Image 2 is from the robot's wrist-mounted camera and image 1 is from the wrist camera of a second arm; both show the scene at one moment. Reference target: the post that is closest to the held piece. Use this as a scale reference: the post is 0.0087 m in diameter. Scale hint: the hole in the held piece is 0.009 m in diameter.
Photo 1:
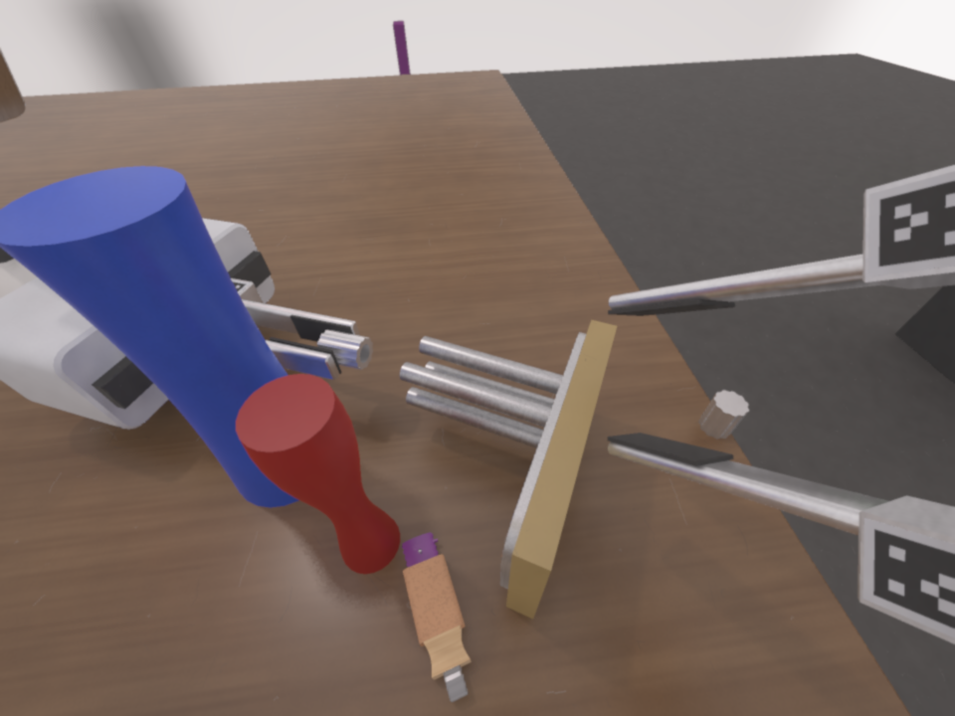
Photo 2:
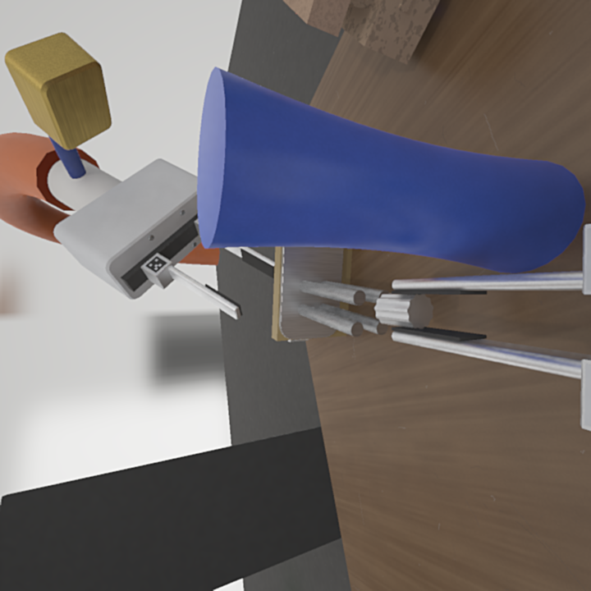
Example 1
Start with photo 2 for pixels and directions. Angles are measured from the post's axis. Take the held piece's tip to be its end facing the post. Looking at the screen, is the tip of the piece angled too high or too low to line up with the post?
Too low
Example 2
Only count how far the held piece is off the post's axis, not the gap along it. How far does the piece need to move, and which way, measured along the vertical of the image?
3 mm toward the top
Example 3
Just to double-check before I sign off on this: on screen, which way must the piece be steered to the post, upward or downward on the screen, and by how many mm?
Upward, 3 mm
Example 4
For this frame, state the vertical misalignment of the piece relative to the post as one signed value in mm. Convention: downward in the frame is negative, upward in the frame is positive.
-3 mm
